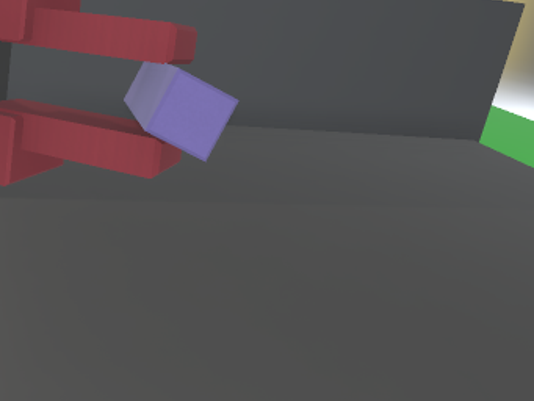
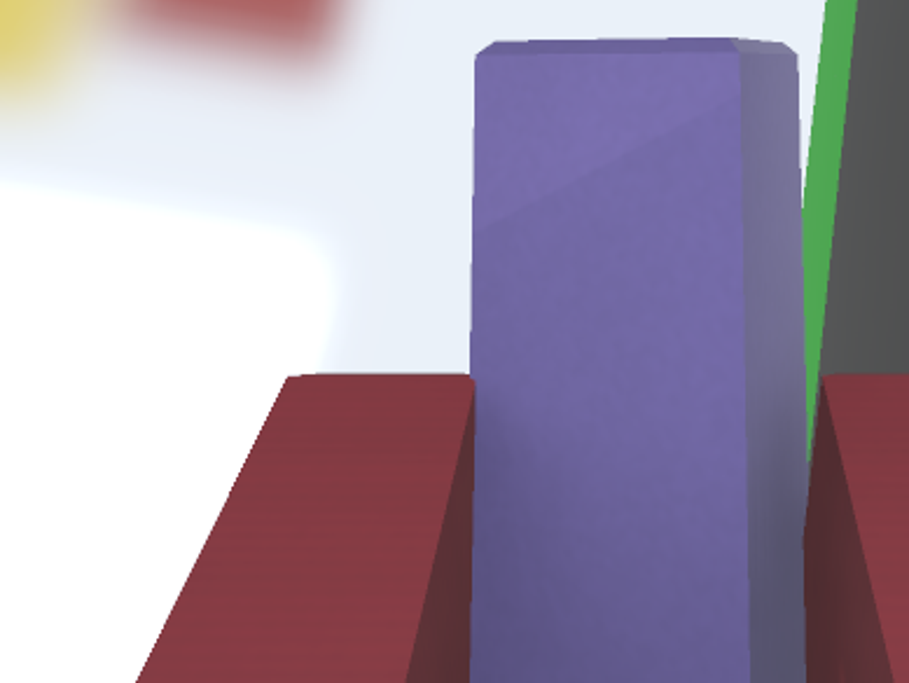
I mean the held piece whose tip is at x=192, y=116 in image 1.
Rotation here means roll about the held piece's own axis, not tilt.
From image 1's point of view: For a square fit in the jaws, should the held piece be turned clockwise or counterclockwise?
counterclockwise
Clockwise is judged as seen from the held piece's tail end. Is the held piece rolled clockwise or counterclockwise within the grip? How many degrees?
21.2° counterclockwise
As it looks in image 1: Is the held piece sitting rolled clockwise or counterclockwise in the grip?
clockwise
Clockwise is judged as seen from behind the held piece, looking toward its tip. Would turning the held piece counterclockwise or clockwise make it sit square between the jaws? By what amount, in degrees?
21.2° clockwise
